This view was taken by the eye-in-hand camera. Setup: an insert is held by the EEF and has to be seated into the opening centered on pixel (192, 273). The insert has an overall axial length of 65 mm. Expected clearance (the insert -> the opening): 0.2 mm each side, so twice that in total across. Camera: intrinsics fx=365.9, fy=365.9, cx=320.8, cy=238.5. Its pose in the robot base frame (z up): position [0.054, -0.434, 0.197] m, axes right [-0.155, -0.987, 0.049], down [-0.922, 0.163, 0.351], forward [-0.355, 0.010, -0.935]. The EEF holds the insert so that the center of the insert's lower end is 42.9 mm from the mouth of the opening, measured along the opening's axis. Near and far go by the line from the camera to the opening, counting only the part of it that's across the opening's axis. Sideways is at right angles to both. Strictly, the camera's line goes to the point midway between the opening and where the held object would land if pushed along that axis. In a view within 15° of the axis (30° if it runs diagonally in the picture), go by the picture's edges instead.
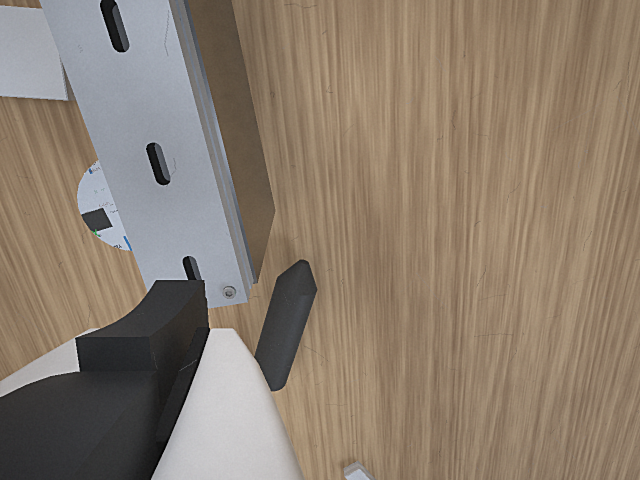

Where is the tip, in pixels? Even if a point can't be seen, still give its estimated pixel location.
(199, 318)
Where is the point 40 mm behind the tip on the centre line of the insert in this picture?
(106, 440)
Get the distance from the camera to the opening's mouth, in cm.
13.9 cm
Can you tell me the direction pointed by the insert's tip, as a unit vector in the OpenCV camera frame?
[-0.02, -0.19, 0.98]
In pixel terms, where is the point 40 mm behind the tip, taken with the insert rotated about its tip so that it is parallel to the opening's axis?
(123, 479)
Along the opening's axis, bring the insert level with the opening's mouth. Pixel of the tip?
(231, 250)
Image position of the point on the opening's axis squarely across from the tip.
(144, 349)
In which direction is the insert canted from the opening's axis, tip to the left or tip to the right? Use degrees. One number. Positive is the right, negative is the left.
6
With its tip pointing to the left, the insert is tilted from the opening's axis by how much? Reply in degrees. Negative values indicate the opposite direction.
-6
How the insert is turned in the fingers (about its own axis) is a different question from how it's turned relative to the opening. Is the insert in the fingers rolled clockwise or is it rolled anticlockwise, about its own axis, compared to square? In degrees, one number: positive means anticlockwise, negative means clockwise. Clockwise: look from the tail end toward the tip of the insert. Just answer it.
0
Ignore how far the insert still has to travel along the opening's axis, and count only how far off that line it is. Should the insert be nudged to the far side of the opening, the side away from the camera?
Yes
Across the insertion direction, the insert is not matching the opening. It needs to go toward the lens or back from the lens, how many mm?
Back from the lens, 14.9 mm.
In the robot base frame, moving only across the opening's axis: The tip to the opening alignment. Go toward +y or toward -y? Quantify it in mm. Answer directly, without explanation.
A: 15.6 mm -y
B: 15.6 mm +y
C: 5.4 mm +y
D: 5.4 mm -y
B
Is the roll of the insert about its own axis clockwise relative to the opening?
yes
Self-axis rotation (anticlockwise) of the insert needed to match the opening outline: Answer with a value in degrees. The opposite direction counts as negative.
9
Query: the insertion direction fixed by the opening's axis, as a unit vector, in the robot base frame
[0.00, 0.00, -1.00]
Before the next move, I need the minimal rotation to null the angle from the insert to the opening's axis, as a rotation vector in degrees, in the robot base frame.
[0, -10, 0]
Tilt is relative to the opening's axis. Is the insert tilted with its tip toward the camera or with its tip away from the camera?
It's tilted 7° with its tip away from the camera.
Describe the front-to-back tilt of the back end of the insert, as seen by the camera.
Leaning toward the camera
